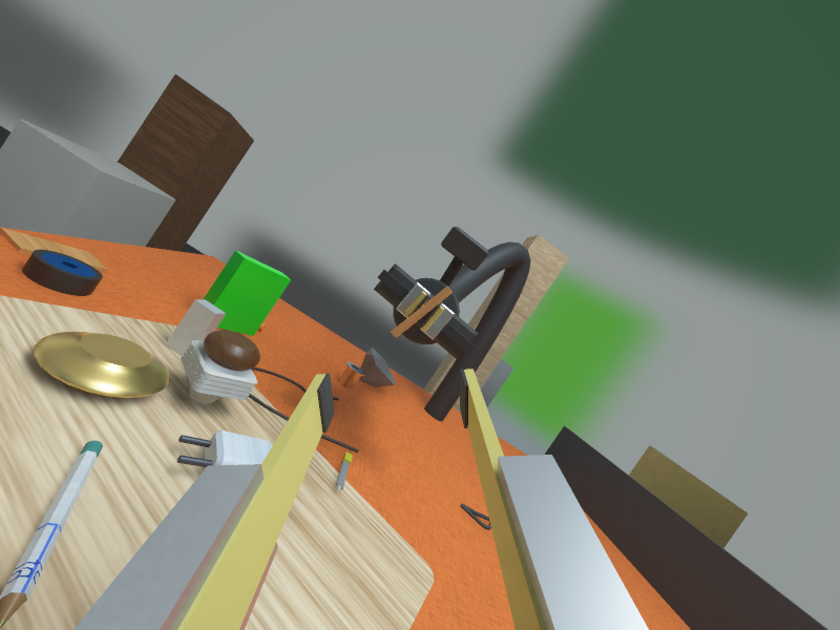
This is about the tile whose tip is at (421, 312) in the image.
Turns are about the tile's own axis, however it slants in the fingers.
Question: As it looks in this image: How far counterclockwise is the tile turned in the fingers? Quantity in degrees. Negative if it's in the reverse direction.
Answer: -11
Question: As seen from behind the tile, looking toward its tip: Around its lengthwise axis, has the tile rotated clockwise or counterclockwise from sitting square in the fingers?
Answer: counterclockwise
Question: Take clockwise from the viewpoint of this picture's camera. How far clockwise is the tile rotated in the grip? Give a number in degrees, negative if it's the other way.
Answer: 11
